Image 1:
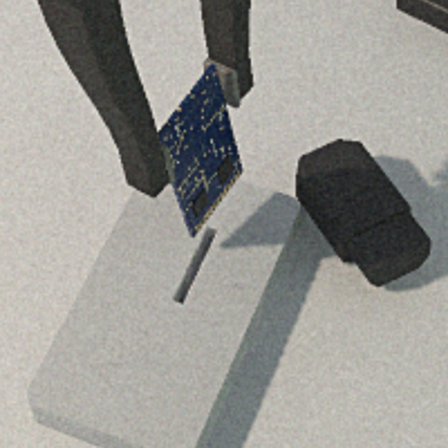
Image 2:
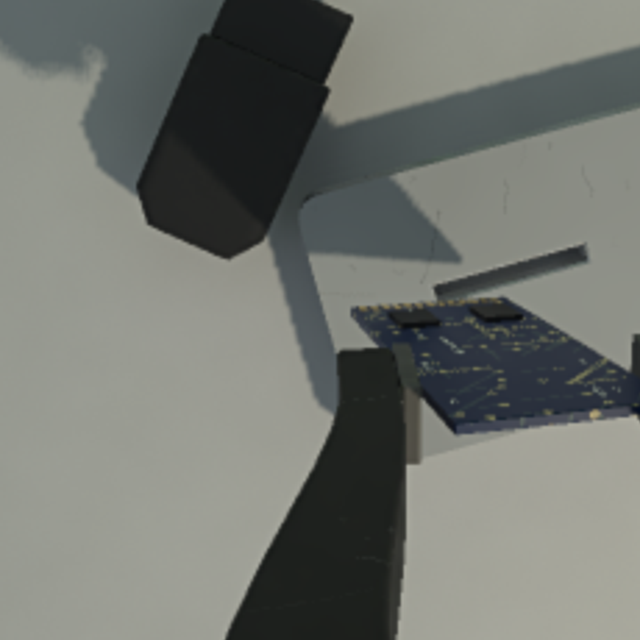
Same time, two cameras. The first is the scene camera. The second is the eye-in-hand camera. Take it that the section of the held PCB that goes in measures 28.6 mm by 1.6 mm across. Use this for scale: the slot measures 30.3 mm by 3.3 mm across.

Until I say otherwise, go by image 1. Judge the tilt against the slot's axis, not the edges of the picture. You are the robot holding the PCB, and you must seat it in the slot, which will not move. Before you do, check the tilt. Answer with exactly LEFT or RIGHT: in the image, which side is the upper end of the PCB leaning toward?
LEFT

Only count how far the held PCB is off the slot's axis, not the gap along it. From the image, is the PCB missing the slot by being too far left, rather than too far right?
No

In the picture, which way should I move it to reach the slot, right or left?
left

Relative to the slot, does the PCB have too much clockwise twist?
Yes.

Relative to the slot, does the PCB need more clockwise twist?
No.

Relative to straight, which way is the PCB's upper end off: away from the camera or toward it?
Its upper end is off toward the camera.

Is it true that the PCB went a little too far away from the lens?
Yes

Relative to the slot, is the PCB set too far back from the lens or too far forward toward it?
Too far back from the lens, 15 mm.

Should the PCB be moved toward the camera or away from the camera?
toward the camera
